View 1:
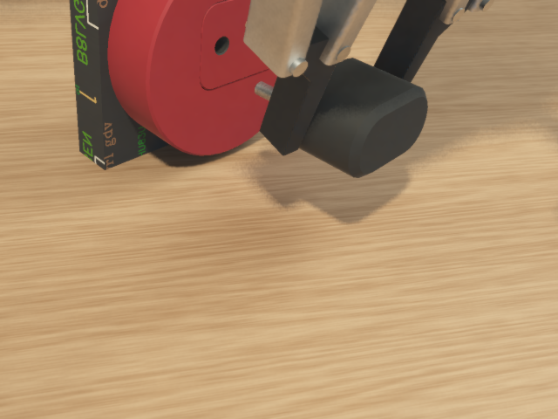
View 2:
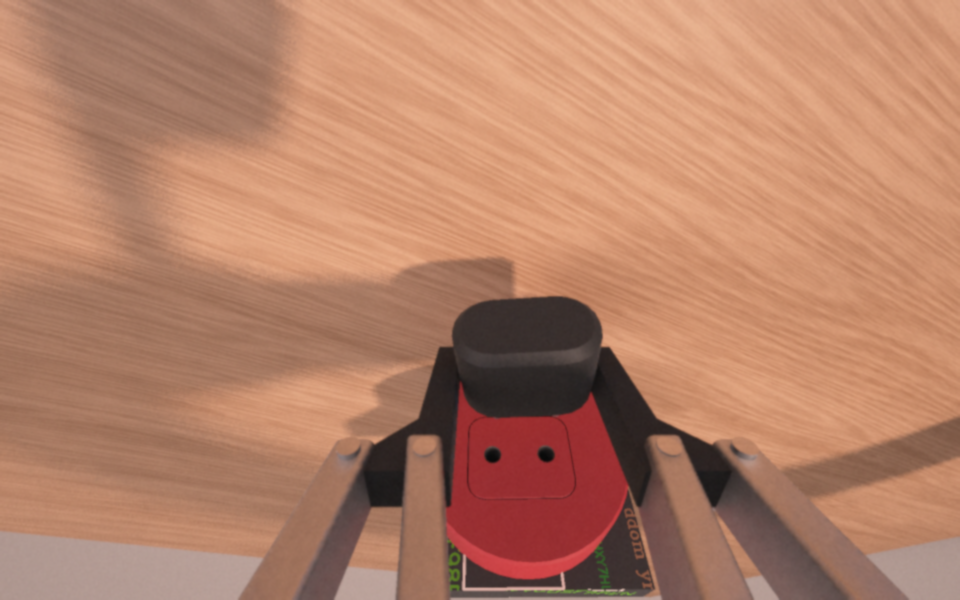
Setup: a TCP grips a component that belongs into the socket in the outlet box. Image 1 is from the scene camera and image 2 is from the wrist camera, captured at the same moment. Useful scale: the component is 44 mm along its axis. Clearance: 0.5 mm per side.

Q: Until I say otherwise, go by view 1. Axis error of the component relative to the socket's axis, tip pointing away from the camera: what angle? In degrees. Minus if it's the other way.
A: -2
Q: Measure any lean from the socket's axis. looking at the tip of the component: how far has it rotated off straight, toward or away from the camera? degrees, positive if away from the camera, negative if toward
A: -2°
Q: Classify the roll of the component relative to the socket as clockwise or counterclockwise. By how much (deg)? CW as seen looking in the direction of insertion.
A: 0°
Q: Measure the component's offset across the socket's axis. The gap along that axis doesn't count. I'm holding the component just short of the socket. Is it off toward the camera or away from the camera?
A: It's off away from the camera.
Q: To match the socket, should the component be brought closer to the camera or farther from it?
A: Closer
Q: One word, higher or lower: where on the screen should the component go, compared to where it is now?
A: higher
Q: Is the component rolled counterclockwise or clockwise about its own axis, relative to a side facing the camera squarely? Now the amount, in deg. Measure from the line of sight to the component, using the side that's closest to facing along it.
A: 32° counterclockwise
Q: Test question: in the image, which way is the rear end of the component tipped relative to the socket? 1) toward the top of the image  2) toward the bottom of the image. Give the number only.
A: 1
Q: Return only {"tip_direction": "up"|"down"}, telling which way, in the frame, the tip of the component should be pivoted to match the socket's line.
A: {"tip_direction": "up"}
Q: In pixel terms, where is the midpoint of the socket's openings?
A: (243, 38)
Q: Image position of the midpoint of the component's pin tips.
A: (278, 78)
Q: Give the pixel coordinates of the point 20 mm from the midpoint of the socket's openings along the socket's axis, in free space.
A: (287, 61)
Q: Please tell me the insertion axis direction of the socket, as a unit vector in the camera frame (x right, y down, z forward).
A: [-0.71, -0.48, 0.52]
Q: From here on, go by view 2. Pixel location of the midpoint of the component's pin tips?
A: (526, 412)
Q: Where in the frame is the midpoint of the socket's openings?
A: (519, 454)
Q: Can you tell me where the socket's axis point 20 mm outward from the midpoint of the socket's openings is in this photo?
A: (521, 427)
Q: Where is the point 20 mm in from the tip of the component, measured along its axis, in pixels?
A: (525, 378)
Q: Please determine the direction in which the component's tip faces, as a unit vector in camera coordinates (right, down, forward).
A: [0.09, 0.71, 0.70]
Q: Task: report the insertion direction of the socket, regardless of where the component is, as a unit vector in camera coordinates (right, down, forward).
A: [0.03, 0.72, 0.70]
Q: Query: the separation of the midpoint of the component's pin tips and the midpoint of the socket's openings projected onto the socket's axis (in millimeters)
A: 18.7
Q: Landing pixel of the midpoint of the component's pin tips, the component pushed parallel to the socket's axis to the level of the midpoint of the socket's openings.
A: (523, 438)
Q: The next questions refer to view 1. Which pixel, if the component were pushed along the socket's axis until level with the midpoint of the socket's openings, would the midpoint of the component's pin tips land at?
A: (238, 57)
